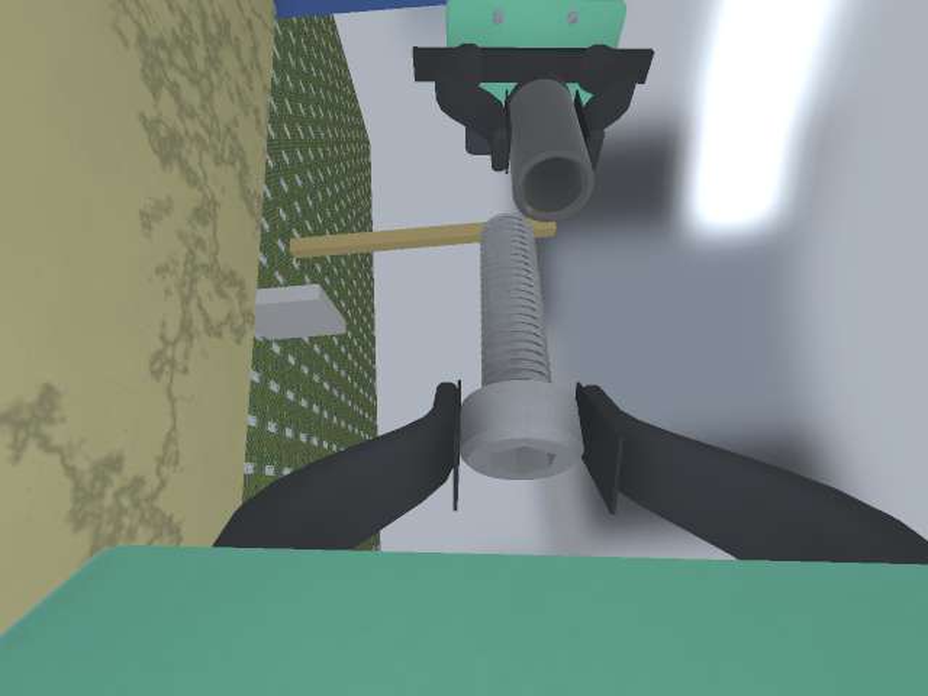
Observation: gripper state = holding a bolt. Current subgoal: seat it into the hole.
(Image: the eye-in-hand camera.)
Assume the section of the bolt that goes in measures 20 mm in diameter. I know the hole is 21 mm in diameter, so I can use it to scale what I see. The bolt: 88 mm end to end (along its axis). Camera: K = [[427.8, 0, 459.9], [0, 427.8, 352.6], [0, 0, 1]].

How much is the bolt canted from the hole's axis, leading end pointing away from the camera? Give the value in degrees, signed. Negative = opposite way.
0

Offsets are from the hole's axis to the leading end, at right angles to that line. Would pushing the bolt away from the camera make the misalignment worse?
Yes

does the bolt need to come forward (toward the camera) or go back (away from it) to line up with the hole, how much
forward, 12.8 mm
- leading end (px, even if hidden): (506, 234)
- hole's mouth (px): (552, 188)
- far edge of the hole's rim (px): (554, 214)
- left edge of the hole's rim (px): (522, 194)
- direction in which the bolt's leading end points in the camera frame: [0.02, -0.81, 0.59]
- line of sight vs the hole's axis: 34°
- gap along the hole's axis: 0.37 cm
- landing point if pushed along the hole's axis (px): (506, 227)
